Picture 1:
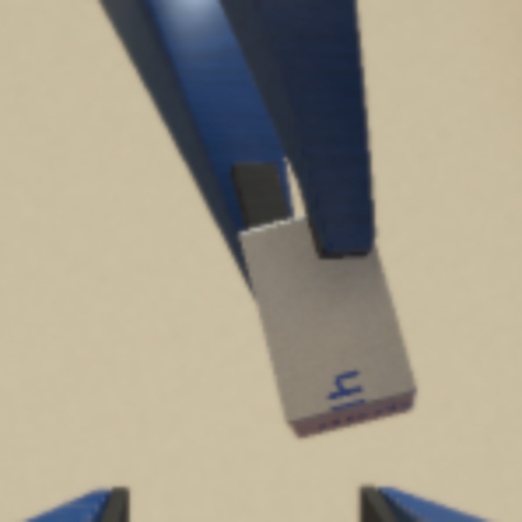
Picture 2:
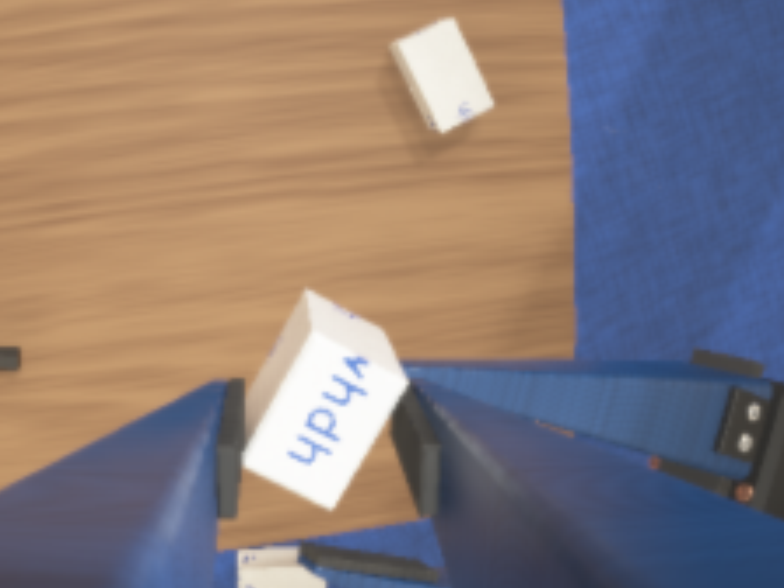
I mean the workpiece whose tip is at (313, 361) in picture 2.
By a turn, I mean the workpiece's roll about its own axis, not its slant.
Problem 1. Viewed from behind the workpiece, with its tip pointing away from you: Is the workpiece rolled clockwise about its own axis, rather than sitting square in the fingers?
Yes
